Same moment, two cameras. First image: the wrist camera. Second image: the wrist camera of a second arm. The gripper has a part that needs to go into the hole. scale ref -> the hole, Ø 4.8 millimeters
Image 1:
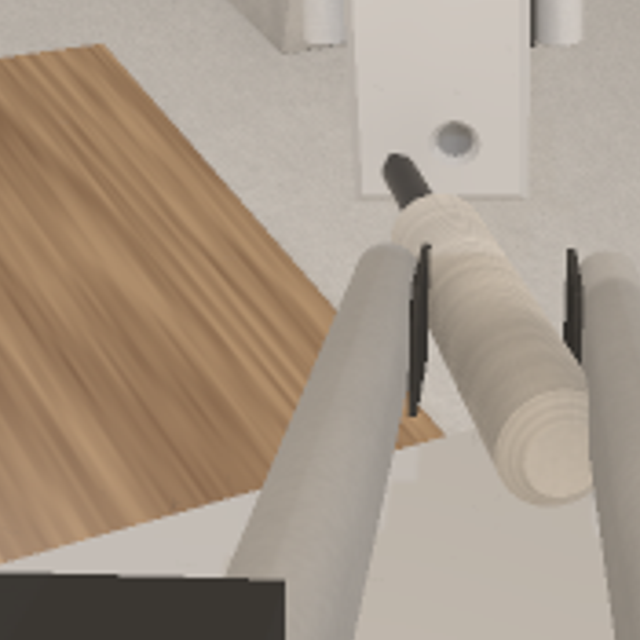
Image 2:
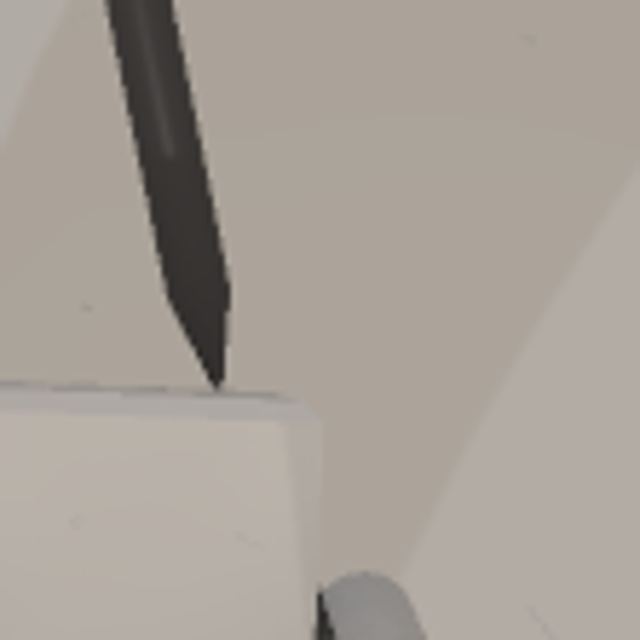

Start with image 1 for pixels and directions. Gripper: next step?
Tilt the part's rear end 12° to the left and 14° away from the viewer, pivoting on its tip. Move the part 8.2 mm to the right and 2.8 mm toward the viewer. Then guide it straight in.
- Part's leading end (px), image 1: (390,156)
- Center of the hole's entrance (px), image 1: (454,144)
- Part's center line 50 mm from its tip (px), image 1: (471,297)
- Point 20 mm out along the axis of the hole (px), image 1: (448,223)
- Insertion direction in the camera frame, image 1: [-0.01, -0.49, 0.87]
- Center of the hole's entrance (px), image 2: (92,386)
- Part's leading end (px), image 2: (218,387)
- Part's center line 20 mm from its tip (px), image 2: (158,98)
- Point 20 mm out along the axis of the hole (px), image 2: (104,88)
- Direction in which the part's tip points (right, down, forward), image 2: [0.20, 0.95, 0.22]
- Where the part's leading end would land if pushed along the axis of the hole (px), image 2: (218,391)
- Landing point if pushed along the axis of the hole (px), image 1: (390,155)
